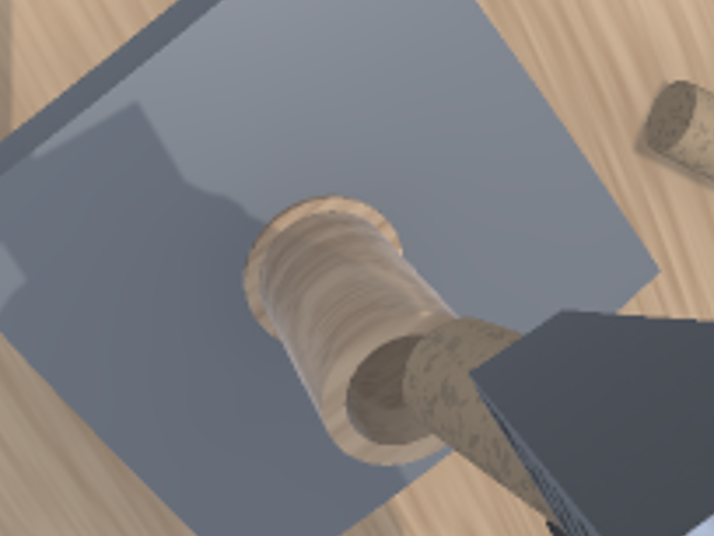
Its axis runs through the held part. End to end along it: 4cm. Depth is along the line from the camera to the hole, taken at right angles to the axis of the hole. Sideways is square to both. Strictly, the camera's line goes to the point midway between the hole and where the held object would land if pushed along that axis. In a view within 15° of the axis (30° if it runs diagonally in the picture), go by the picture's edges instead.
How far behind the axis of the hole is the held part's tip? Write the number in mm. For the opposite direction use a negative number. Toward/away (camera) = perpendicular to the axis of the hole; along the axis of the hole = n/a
-1.7

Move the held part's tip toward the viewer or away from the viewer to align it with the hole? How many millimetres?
away, 1.7 mm

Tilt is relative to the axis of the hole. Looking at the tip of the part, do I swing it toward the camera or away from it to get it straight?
Toward

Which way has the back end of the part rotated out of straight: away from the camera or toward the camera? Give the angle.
Toward the camera, 7°

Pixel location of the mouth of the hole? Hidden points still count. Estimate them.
[406, 391]

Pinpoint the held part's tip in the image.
[458, 376]

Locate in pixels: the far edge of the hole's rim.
[436, 430]

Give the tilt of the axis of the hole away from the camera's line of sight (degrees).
33 deg

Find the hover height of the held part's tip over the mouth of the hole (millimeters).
6.9 mm

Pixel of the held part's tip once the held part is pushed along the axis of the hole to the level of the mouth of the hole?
[439, 352]
